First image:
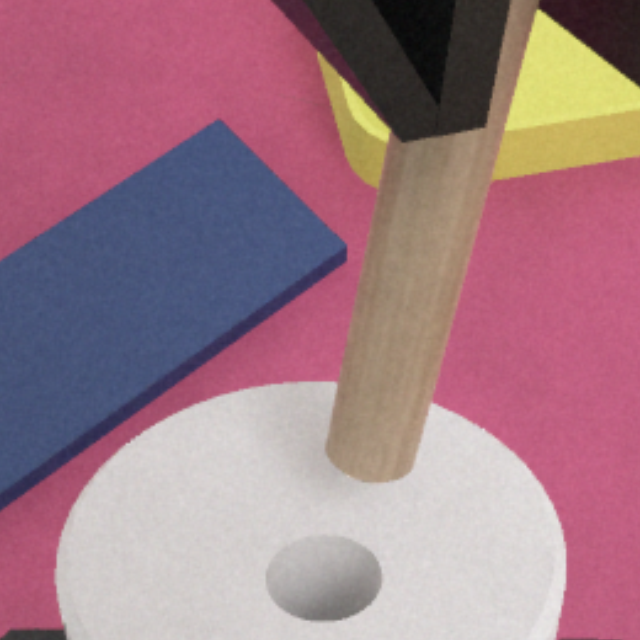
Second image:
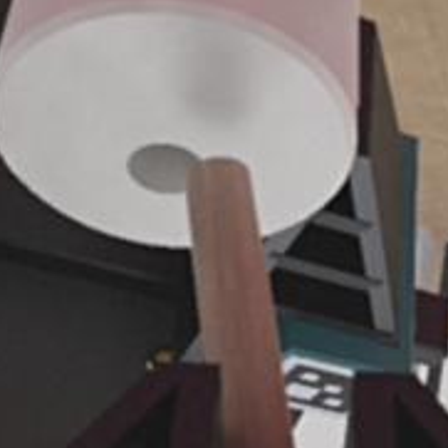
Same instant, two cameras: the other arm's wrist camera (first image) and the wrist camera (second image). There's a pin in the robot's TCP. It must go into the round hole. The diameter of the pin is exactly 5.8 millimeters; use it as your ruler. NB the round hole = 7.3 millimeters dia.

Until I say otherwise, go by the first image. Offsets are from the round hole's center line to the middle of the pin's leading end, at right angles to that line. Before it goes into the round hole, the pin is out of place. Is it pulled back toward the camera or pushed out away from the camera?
Pushed out

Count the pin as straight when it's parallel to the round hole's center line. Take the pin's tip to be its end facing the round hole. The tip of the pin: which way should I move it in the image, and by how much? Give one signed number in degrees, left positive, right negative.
-10°

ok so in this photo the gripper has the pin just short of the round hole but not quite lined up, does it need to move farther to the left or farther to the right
farther to the left

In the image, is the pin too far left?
No

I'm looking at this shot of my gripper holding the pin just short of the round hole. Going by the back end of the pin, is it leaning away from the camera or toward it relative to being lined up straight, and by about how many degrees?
Away from the camera, 4°

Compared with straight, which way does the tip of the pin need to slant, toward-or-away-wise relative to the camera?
Away from the camera
